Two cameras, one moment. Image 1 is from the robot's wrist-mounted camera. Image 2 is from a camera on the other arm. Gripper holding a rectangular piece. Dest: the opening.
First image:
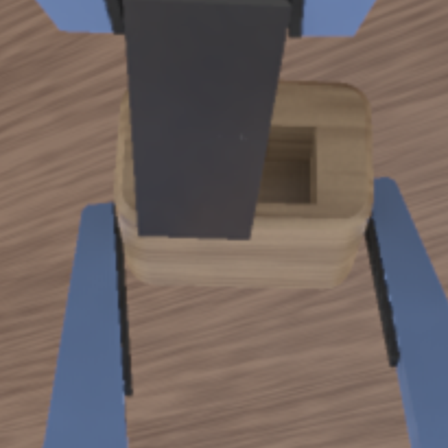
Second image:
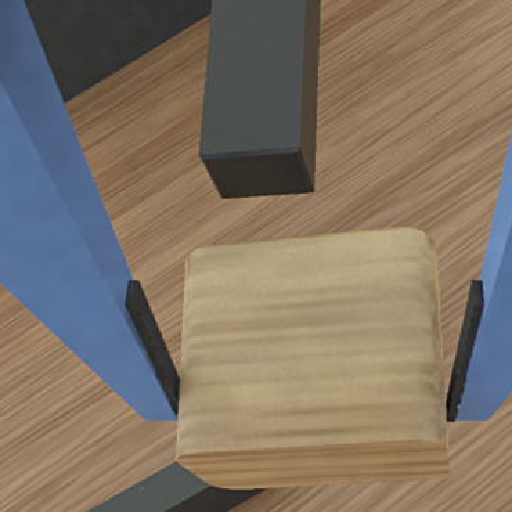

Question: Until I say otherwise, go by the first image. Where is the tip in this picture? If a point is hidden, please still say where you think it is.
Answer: [195, 200]

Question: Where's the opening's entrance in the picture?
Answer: [262, 163]

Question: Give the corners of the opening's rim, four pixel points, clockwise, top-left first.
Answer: [209, 123], [316, 127], [316, 204], [205, 201]

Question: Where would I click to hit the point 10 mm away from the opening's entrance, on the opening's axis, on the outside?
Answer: [264, 142]

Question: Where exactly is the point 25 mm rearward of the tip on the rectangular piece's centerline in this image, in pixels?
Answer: [199, 141]

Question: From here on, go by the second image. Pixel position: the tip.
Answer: [258, 177]

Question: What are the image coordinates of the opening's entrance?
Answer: [330, 261]

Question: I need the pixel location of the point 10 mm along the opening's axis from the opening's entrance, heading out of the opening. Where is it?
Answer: [329, 215]

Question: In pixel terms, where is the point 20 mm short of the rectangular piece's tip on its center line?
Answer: [263, 88]

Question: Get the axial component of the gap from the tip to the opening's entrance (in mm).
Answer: 12.1

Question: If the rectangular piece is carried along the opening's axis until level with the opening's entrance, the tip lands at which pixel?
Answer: [257, 234]

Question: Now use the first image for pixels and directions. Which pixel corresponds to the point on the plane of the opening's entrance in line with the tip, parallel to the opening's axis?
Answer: [196, 224]

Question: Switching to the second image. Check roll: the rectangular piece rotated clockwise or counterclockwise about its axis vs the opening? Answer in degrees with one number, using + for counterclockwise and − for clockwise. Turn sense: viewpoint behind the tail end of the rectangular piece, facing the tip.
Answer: 0

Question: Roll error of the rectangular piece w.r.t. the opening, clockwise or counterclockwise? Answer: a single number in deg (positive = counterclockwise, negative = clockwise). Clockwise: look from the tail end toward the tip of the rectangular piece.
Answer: 0

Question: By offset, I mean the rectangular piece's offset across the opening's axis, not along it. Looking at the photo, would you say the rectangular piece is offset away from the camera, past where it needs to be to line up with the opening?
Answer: No

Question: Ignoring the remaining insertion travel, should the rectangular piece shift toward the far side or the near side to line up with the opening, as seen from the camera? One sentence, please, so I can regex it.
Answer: It should shift toward the far side.

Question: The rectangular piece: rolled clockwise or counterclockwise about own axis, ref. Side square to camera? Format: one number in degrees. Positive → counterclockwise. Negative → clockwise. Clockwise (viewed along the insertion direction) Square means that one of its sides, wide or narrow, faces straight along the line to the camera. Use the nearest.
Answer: -17

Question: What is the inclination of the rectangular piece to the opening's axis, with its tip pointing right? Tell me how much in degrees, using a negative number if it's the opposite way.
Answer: -2

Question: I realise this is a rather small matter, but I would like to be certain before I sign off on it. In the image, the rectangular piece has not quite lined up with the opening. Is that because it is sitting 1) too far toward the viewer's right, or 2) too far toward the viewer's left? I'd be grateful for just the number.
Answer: 2

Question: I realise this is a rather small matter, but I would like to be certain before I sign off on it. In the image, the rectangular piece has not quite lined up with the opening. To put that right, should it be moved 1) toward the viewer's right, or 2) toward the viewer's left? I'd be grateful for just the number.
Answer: 1
